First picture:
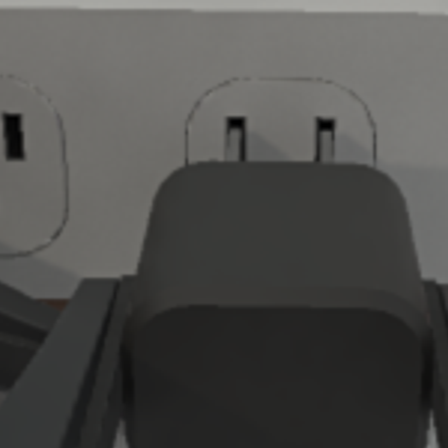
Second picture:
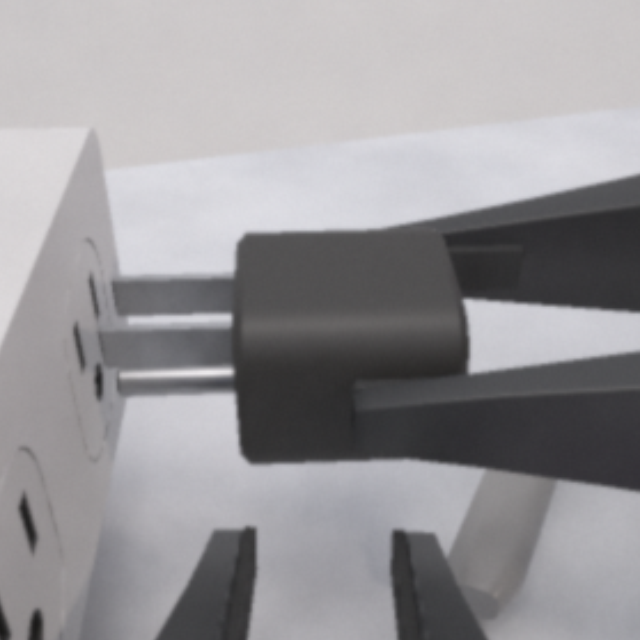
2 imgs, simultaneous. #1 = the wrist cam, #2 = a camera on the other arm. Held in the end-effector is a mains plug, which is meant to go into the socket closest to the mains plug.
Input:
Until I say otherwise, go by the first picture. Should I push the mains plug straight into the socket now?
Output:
Yes. It's lined up and straight, so slide it straight in.

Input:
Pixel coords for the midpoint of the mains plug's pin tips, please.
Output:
(279, 182)

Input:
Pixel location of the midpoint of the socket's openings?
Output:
(280, 173)

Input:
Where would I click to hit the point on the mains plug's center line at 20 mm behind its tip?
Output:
(278, 256)

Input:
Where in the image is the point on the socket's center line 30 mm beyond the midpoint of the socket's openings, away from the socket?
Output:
(278, 287)

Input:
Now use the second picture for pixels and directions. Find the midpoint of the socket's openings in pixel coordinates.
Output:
(92, 350)

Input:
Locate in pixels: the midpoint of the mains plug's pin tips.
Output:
(113, 349)

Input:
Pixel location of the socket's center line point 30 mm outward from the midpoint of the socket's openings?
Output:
(299, 344)

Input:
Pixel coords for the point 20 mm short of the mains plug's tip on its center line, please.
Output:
(251, 345)

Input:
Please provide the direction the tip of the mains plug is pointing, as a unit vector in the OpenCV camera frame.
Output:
[-1.00, 0.03, -0.03]

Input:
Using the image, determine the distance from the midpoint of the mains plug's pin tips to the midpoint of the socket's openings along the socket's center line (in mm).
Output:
2.9

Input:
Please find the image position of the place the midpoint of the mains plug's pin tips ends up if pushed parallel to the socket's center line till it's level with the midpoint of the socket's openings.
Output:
(92, 350)

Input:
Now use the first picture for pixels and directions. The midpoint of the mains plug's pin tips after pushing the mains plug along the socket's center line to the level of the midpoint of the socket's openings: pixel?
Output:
(280, 173)
